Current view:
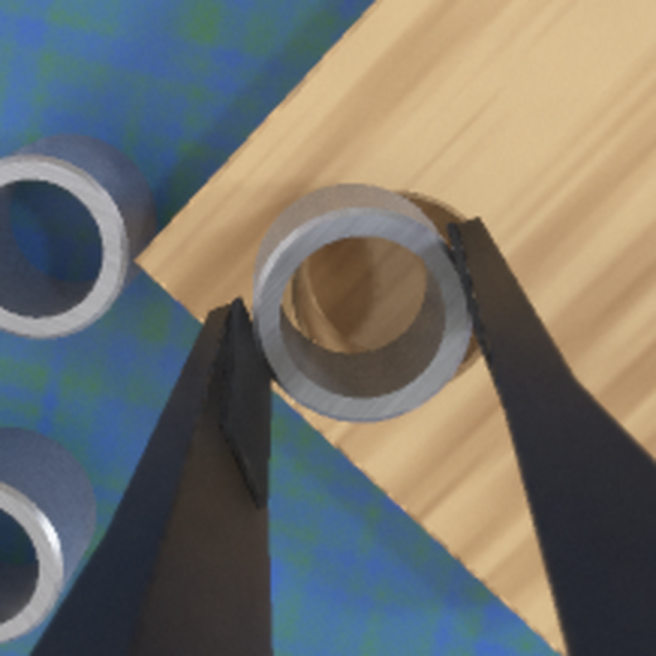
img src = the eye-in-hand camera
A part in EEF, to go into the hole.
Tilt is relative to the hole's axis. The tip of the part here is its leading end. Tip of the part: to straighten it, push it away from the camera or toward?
Toward

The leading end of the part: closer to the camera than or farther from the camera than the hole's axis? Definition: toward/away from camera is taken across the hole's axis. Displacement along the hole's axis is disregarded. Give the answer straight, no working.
closer

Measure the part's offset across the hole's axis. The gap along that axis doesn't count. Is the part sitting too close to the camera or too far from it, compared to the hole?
Too close
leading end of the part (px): (351,280)
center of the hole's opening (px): (396,294)
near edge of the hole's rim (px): (414,198)
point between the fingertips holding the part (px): (357,298)
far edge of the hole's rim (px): (377,386)
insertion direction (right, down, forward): [0.13, -0.16, 0.98]
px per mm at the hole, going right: 7.2
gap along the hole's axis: 0.29 cm
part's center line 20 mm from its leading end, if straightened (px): (341,321)
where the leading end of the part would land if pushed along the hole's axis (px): (353,275)
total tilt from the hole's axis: 8°
